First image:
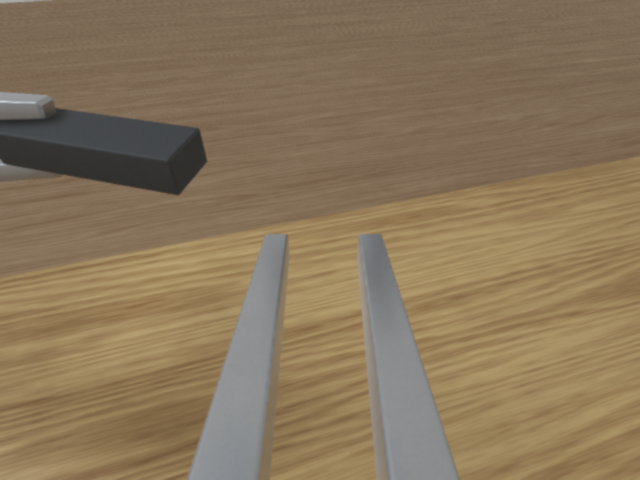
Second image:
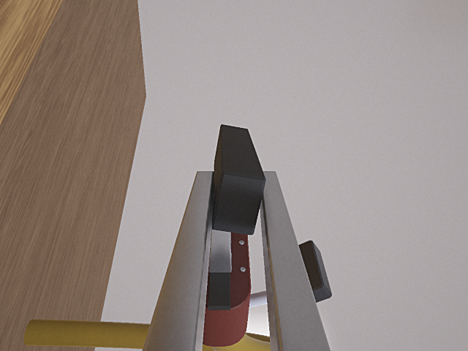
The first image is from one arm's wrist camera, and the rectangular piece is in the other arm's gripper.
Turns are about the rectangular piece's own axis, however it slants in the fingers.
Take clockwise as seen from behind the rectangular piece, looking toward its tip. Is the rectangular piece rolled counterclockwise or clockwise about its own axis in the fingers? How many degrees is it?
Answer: 11° clockwise
